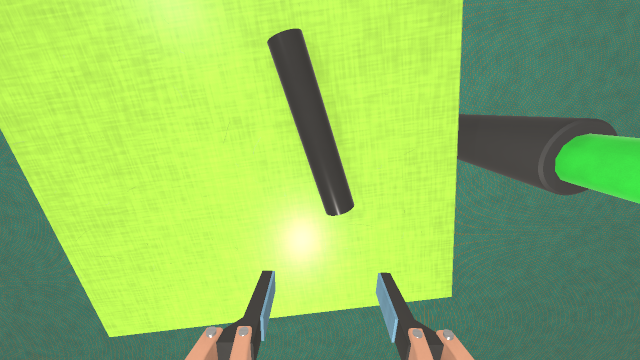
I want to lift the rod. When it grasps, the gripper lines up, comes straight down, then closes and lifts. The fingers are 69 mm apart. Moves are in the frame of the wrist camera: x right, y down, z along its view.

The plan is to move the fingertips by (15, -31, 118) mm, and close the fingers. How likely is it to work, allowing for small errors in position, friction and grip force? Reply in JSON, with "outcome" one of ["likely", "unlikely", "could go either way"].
{"outcome": "could go either way"}

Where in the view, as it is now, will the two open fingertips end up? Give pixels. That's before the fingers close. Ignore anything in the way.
(307, 211) and (365, 213)

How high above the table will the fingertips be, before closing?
23 mm
